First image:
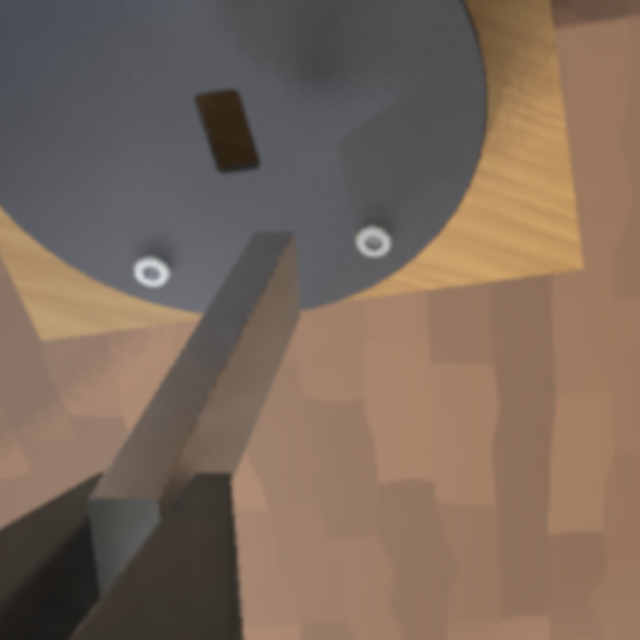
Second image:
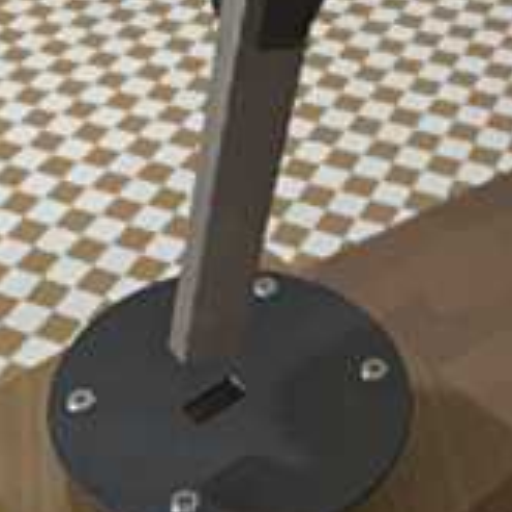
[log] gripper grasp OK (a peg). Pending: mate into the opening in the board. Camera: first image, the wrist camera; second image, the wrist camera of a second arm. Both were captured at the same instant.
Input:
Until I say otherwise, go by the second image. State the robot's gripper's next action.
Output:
Swing the peg's rear end 13 degrees left and 9 degrees toward the camera, pivoting on its tip. Roll it 8 degrees counterclockwise, as seen from its rear end. Move the peg 1 mm right and 12 mm away from the camera. Then slide it straight in.
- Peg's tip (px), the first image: (277, 276)
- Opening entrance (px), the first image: (228, 132)
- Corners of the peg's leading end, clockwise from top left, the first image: (253, 231), (295, 231), (300, 319), (259, 319)
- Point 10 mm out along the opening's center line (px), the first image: (216, 168)
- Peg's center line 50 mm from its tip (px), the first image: (179, 468)
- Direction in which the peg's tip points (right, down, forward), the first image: [0.00, -0.33, 0.94]
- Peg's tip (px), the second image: (205, 348)
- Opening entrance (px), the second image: (214, 400)
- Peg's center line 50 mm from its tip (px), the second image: (258, 62)
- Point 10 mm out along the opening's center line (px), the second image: (211, 368)
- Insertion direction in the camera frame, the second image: [0.01, 0.59, 0.81]
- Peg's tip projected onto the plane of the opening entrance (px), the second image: (214, 443)
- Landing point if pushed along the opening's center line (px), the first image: (299, 167)

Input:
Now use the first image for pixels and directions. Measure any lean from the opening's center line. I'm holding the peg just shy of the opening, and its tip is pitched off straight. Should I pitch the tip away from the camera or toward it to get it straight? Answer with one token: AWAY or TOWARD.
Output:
TOWARD

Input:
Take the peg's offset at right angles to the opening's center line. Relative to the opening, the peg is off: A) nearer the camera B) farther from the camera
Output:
B

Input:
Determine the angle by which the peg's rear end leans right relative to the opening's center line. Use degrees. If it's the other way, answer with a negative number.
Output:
-7

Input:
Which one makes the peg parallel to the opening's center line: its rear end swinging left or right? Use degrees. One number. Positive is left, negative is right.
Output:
-7
